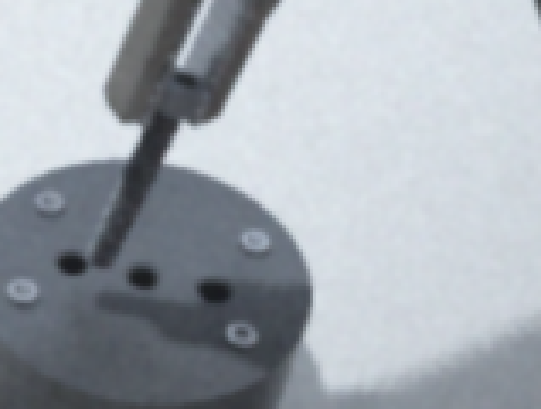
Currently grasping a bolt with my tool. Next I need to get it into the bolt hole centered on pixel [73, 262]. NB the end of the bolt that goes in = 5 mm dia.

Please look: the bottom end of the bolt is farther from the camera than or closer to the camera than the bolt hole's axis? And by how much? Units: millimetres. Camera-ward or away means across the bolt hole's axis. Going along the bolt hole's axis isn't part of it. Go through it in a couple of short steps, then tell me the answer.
Bottom at (99, 260), bolt hole at (73, 262)
Gap along the axis ≈ 7.6 mm
Pushed straight in, it lands at (94, 293)
Its miss has a component of 28.2 px closer to the camera
Scale that way ≈ 4.26 px/mm
Offset = 28.2 / 4.26 = 6.6 mm
Answer: 6.6 mm closer
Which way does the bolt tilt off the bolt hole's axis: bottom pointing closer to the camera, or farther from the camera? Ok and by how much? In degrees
7° closer
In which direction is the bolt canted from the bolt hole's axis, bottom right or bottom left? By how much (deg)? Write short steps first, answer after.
Bottom at (99, 260)
30 mm back along its center line: (171, 104)
If it were straight, that would be at (123, 108)
The difference has a component of 48.1 px right
At about 7.01 px/mm, that's 48.1 / 7.01 = 6.9 mm
Its top leans asin(6.9 / 30) = 13° that way, so its bottom points left
Answer: 13° left
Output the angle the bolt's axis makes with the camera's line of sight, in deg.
55
